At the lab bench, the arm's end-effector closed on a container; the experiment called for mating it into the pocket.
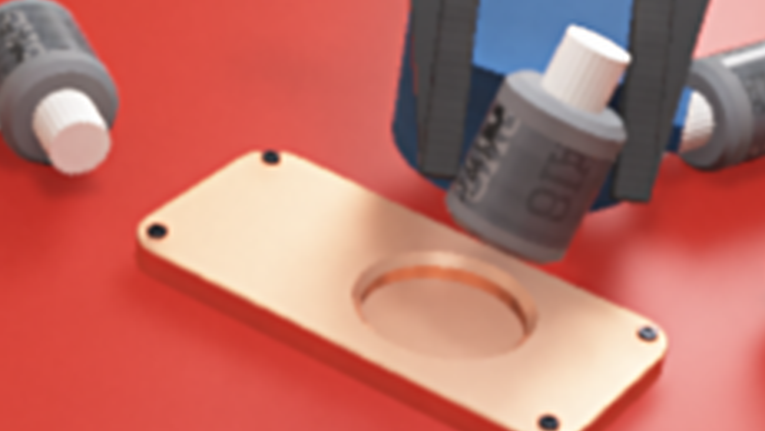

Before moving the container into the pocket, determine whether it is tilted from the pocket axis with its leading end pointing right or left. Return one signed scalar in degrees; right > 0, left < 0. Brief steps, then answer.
Leading end at (500, 236)
30 mm back along its center line: (568, 103)
If it were straight, that would be at (523, 106)
The difference has a component of 44.4 px right
At about 5.17 px/mm, that's 44.4 / 5.17 = 8.6 mm
Its upper end leans asin(8.6 / 30) = 17° that way, so its leading end points left
So: -17

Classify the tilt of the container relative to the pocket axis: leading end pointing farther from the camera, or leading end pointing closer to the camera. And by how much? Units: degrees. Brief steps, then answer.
If it were straight, the container would be seen about 58° from end-on
It's seen about 76° from end-on
Its upper end leans 76 - 58 = 18° farther from the camera, so its leading end points closer to the camera
So: 18 degrees closer
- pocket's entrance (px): (445, 304)
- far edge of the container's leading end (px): (497, 219)
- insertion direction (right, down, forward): [-0.14, 0.83, 0.54]
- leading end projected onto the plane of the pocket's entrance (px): (486, 311)
